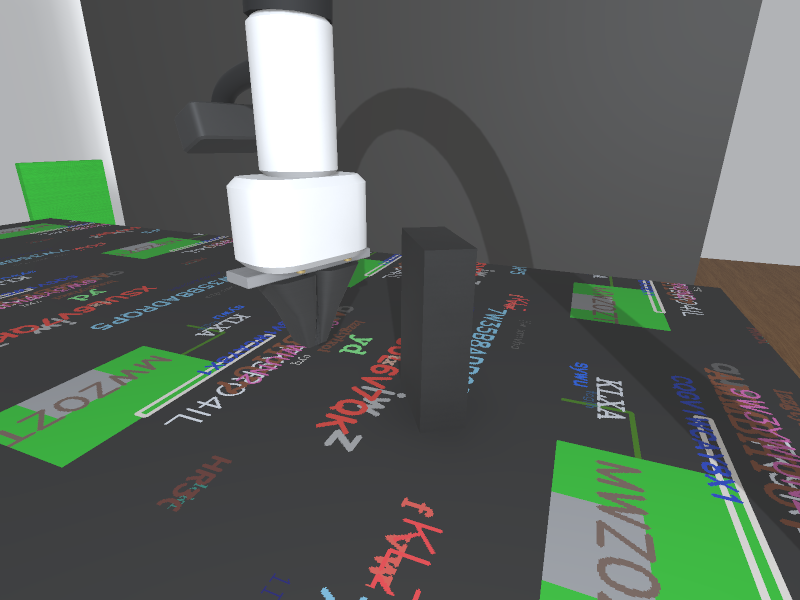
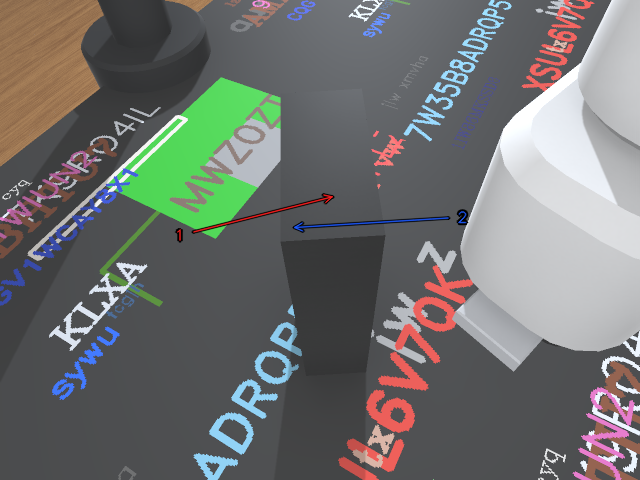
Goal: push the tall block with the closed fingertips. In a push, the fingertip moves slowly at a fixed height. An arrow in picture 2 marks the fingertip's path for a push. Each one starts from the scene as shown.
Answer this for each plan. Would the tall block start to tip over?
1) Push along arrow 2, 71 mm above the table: Yes.
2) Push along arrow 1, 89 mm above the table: Yes.
